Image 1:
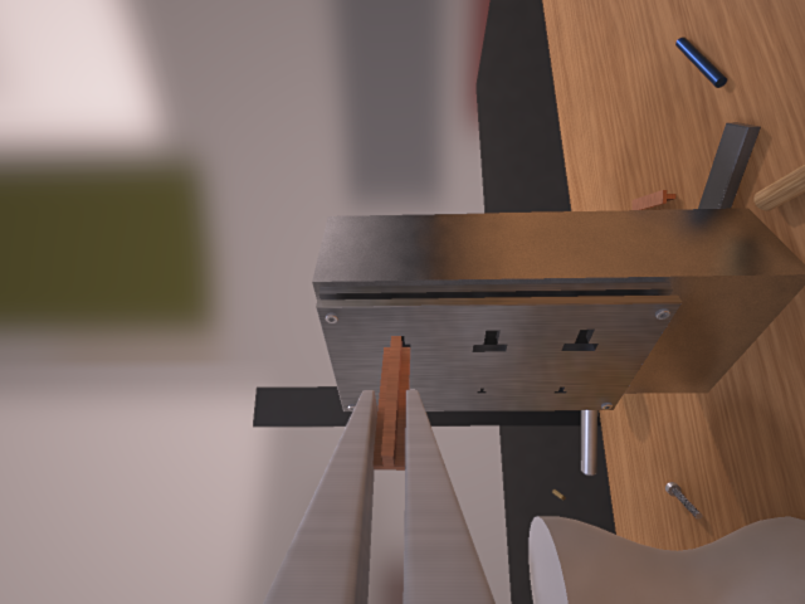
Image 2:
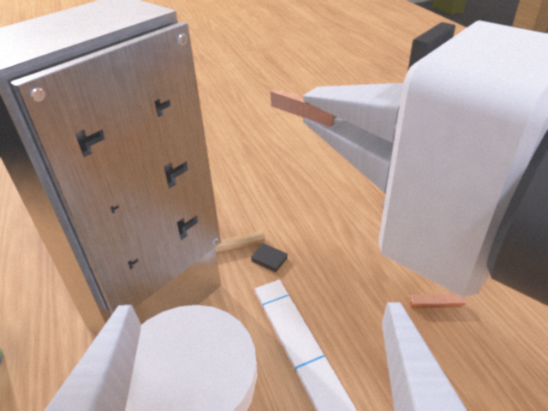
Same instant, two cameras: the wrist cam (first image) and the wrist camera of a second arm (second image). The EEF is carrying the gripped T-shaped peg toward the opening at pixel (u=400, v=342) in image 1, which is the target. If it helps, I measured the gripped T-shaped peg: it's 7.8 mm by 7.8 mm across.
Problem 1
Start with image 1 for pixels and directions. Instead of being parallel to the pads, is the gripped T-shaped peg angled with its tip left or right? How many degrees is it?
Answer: right, 2°

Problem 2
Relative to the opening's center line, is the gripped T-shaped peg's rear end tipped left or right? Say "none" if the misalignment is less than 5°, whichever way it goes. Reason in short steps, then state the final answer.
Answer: Tip at (396, 344)
30 mm back along its center line: (389, 442)
If it were straight, that would be at (393, 442)
The difference has a component of 4.0 px left
At about 4.13 px/mm, that's 4.0 / 4.13 = 1.0 mm
Its rear end leans asin(1.0 / 30) = 2° that way, so its tip points right
Final answer: none

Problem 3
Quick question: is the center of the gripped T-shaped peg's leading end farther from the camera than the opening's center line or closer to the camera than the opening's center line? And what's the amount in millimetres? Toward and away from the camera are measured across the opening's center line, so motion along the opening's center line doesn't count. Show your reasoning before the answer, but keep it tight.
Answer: Image 1: tip at (396, 344), opening at (400, 342)
Image 2: tip at (275, 95), opening at (163, 105)
Let g be the gap along the axis, d the offset away from image 1's camera, and s the offset to the right in image 1
s ≈ -1.2 mm
In image 1 it looks 0.5 mm out along the axis: 0.78 g + 0.62 d = 0.5
In image 2 it looks 45.7 mm out along the axis: 0.66 g - 0.58 d + 0.47 s = 45.7
Solving: g = 33.6 mm, d = -41.5 mm
Final answer: closer, 41.5 mm

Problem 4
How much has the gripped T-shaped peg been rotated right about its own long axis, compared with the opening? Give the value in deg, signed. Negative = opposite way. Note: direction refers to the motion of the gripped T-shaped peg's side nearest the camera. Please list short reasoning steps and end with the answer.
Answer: Across its tip, its midline runs from (383, 343) to (410, 344)
Matched to the opening, that would run from (383, 343) to (410, 344)
So it's rolled about 0°
Final answer: 0

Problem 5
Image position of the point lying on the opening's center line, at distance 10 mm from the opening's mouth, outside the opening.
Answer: (400, 362)

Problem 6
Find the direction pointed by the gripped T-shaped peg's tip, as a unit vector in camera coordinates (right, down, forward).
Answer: [0.04, -0.72, 0.70]

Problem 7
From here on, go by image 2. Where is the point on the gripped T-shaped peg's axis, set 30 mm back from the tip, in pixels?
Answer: (326, 112)

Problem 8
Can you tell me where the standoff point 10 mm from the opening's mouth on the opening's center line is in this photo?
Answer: (177, 112)

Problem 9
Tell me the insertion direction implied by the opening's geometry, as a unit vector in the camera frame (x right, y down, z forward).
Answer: [-0.75, -0.40, 0.52]

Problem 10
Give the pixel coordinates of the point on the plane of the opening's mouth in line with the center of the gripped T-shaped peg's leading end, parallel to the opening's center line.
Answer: (227, 77)

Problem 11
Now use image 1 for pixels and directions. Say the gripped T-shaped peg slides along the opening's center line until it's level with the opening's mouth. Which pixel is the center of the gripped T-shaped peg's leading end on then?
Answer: (399, 268)

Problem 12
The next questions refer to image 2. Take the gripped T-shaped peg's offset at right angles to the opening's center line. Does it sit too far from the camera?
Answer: Yes.

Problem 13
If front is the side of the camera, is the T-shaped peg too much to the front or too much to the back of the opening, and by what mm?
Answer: Too much to the back, 33.5 mm.
